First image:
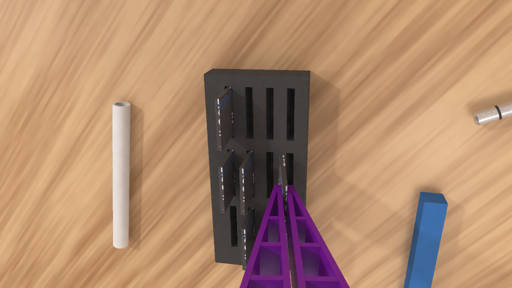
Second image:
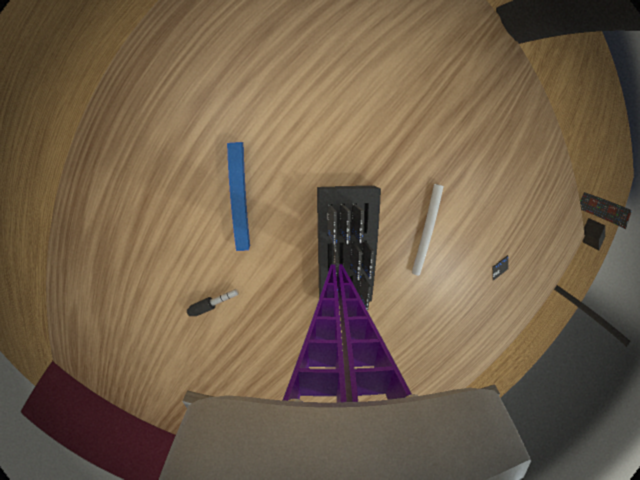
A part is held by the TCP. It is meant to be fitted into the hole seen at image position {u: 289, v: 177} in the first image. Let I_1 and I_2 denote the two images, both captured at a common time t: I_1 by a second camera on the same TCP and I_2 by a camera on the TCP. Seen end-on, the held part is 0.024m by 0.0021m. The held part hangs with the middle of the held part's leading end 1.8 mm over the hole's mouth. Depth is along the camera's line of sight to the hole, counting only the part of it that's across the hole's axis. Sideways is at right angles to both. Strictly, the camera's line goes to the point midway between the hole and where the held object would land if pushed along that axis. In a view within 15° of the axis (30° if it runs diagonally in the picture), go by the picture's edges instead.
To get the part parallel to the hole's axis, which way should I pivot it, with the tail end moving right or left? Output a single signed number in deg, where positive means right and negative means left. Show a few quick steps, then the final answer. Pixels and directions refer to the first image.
Leading end at (281, 177)
30 mm back along its center line: (283, 208)
If it were straight, that would be at (271, 208)
The difference has a component of 12.0 px right
At about 2.39 px/mm, that's 12.0 / 2.39 = 5.0 mm
Its tail end leans asin(5.0 / 30) = 10° that way, so its leading end points left
Final answer: -10
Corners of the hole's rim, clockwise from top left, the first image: (286, 153), (293, 153), (292, 200), (285, 199)
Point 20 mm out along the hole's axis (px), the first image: (284, 196)
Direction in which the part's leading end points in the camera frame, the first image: [0.02, -0.36, 0.93]
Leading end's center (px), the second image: (335, 258)
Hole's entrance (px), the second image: (329, 257)
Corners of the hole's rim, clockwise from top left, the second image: (327, 243), (331, 243), (331, 271), (327, 271)
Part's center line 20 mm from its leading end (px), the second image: (336, 270)
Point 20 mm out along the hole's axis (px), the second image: (334, 269)
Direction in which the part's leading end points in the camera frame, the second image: [0.02, -0.36, 0.93]
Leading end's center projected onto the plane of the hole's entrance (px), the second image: (334, 257)
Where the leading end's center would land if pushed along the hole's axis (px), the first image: (281, 175)
